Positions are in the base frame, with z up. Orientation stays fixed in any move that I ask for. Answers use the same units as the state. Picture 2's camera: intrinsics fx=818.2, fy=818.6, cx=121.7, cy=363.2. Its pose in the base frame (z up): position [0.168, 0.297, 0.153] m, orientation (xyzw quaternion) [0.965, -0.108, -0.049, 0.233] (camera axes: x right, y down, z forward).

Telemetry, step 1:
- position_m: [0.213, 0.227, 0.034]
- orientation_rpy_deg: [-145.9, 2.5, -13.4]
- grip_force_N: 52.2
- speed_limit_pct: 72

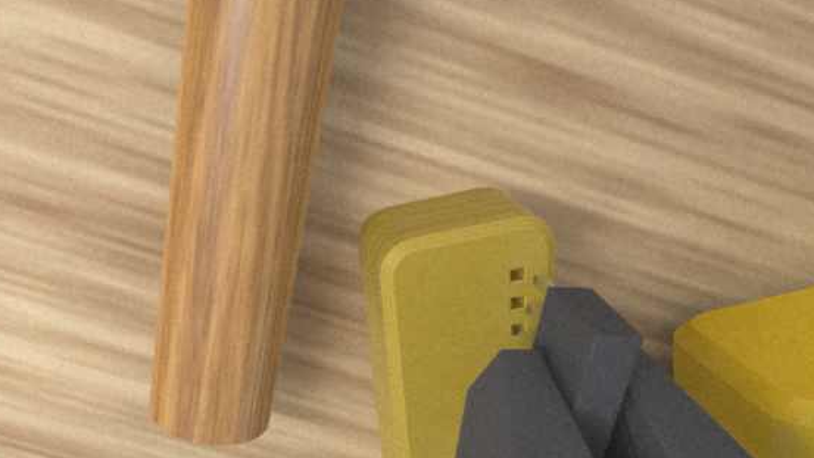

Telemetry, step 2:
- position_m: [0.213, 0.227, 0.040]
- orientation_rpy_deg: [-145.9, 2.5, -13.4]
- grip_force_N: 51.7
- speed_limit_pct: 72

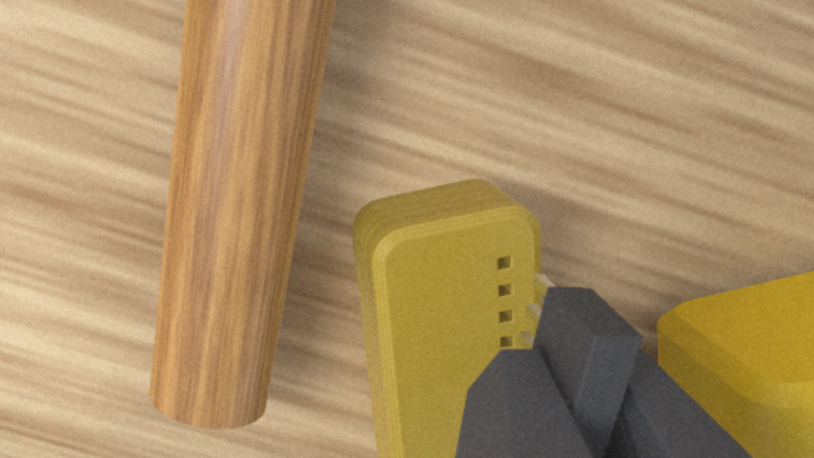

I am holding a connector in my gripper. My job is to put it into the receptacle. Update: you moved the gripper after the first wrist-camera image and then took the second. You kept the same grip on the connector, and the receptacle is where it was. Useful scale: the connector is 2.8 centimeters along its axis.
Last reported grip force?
51.7 N
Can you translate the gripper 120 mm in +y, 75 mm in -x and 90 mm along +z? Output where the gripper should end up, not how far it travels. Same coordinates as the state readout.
[0.138, 0.347, 0.130]
